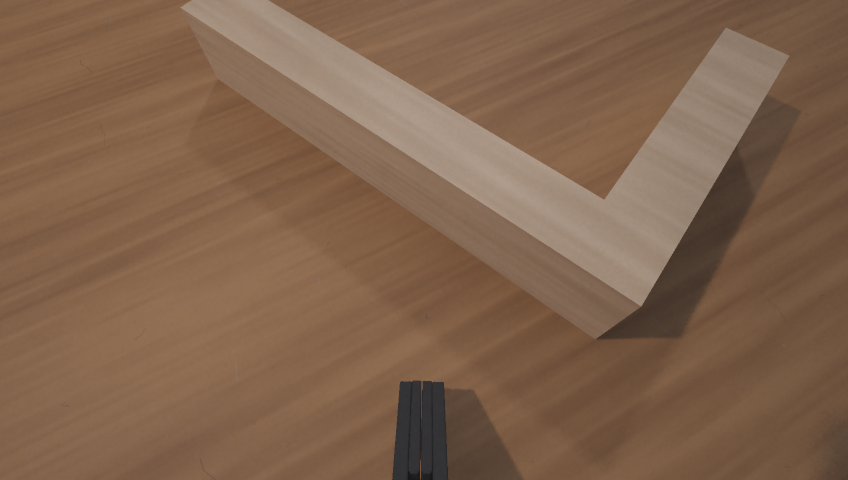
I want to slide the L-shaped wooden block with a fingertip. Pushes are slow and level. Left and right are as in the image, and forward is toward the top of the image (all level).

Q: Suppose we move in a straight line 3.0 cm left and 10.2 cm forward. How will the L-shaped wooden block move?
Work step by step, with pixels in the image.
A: The push goes from (421, 401) to (338, 102).
In the image, it goes mostly up.
The center of mass is at (489, 146). Projected to the push's height, it's at (486, 162).
The push's line passes left of the center of mass.
Pushing up, left of the center of mass, turns it clockwise.
Answer: It slides, and turns clockwise by about 10° (seen from above).

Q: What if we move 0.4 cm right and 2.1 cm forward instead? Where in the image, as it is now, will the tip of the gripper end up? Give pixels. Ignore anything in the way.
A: (436, 322)

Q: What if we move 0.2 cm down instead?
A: (421, 402)
